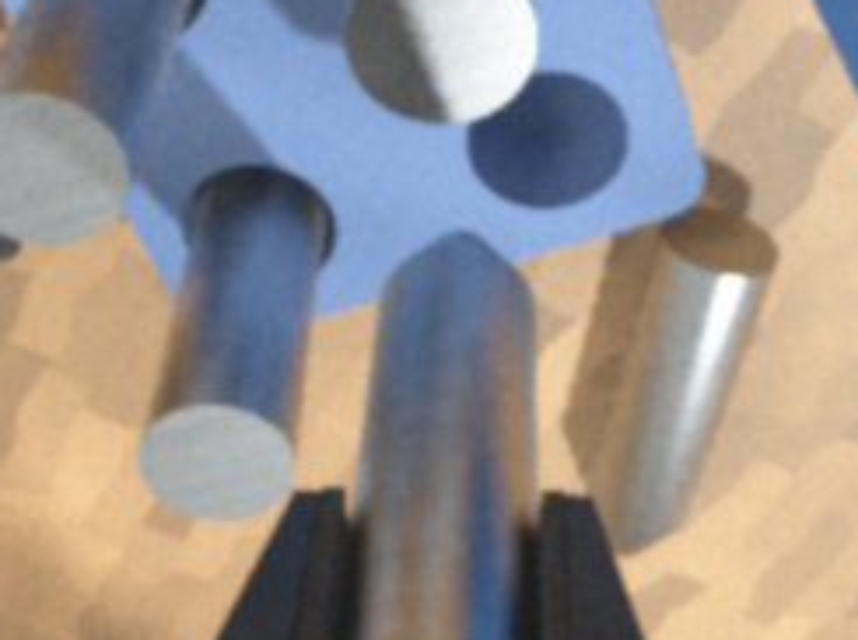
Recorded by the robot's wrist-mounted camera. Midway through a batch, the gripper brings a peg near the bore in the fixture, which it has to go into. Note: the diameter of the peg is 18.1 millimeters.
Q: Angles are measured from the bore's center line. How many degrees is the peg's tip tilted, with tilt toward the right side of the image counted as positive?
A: 3°

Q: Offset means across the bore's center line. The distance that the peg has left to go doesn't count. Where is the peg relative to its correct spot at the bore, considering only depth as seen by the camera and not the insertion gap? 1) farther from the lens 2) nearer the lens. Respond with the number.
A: 2

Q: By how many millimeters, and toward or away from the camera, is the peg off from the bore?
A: 1.8 mm toward the camera.

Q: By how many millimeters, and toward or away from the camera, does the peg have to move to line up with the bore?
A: 1.8 mm away from the camera.

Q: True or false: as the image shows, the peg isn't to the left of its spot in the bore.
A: False

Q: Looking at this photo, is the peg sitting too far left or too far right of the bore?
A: It's sitting too far left.

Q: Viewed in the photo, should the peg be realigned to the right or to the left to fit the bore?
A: Right
